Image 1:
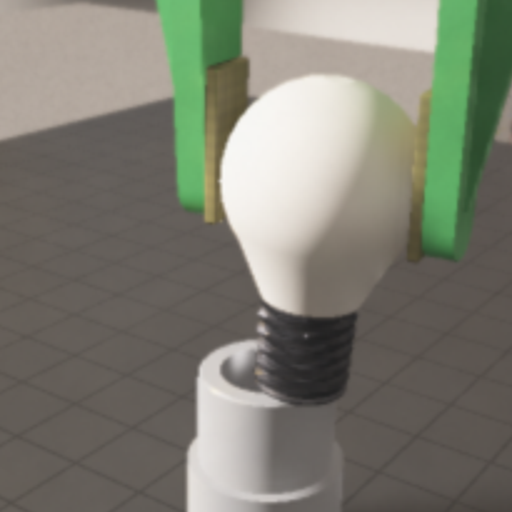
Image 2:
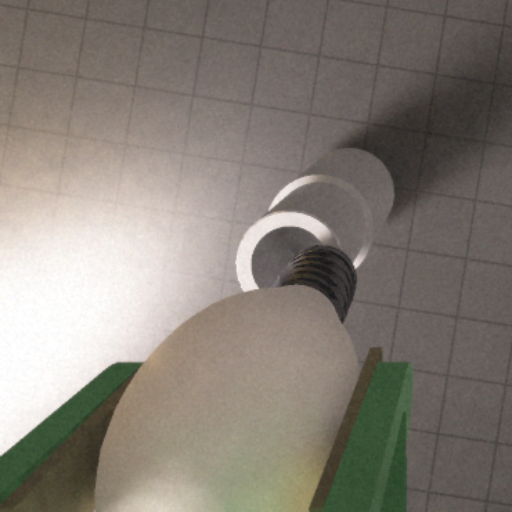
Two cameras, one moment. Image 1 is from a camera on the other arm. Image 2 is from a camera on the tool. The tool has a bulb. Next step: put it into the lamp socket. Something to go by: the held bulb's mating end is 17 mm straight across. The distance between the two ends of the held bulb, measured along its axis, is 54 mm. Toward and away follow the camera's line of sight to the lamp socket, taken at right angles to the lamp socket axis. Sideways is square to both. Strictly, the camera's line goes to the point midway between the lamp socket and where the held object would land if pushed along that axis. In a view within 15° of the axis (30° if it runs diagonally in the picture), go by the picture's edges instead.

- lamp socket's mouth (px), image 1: (268, 369)
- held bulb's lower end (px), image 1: (299, 383)
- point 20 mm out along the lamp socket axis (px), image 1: (271, 267)
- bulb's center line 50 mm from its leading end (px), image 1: (335, 103)
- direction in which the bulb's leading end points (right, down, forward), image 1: [-0.11, 0.92, 0.37]
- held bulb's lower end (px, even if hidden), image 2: (321, 280)
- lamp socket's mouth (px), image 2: (289, 264)
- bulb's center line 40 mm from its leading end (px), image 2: (234, 435)
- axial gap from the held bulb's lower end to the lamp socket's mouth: 1 mm
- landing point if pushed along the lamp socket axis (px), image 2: (322, 278)
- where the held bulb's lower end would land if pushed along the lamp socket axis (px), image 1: (299, 387)

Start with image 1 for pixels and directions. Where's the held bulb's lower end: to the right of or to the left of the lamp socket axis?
right

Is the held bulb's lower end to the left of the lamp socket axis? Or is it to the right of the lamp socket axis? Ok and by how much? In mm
right, 6 mm

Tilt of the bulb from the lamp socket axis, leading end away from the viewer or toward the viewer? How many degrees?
away, 0.7°

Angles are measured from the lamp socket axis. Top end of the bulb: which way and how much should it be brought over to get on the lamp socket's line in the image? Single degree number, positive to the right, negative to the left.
-4.3°

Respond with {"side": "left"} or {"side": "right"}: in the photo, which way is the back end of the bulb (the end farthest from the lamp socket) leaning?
{"side": "right"}

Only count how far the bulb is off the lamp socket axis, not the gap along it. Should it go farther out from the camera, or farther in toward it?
Farther out from the camera, 6 mm.

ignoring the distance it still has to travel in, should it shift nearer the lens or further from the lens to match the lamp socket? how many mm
further from the lens, 6 mm
